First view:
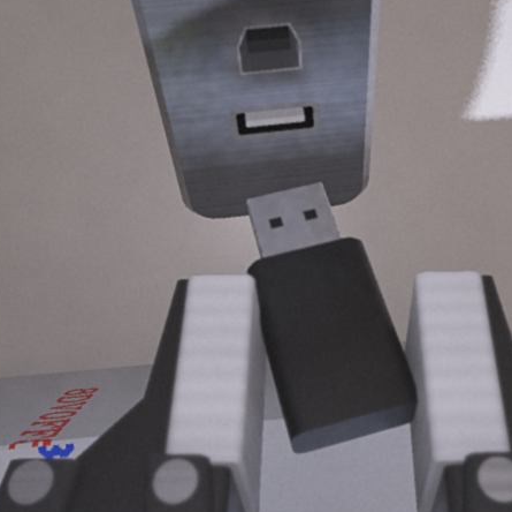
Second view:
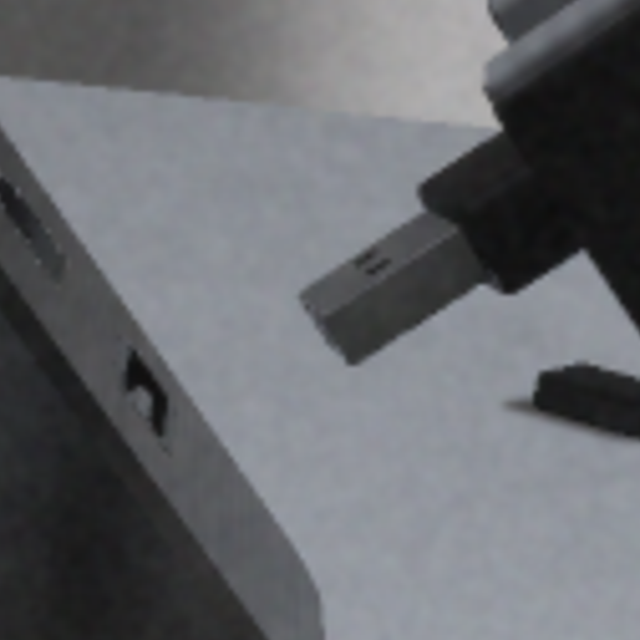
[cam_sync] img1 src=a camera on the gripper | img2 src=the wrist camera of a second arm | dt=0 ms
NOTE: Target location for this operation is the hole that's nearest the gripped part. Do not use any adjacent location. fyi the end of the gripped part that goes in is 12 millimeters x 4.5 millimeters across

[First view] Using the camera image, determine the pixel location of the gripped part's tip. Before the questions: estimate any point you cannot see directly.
(284, 198)
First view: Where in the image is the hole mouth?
(275, 120)
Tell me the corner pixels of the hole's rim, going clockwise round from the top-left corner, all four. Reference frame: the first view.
(235, 113), (313, 105), (314, 127), (238, 135)
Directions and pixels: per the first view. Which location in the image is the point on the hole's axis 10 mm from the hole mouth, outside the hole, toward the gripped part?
(281, 166)
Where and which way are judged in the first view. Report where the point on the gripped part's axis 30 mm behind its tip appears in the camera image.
(339, 372)
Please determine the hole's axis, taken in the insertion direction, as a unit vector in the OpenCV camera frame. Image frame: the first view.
[-0.12, -0.78, 0.61]
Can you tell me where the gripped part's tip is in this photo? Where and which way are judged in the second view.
(323, 330)
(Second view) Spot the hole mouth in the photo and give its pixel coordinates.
(146, 392)
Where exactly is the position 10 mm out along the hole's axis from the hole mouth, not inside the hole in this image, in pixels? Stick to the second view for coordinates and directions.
(257, 319)
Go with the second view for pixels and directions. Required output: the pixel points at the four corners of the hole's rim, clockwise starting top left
(130, 344), (168, 398), (162, 443), (122, 386)
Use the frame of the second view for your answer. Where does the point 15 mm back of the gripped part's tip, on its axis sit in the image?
(493, 219)
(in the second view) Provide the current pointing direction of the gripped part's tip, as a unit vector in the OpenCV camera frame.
[-0.84, 0.54, 0.03]
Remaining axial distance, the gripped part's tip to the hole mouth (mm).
14 mm
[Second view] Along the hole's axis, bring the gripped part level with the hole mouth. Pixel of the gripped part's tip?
(171, 429)
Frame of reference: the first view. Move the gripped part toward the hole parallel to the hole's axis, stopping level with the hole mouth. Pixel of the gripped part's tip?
(276, 135)
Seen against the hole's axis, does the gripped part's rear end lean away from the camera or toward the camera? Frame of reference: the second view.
Away
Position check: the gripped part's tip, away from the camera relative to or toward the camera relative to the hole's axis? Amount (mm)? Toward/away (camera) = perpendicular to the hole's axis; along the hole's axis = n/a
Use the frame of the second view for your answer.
Away, 1 mm
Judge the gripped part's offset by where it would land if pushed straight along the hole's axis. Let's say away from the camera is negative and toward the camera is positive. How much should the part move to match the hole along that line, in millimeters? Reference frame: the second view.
+1 mm
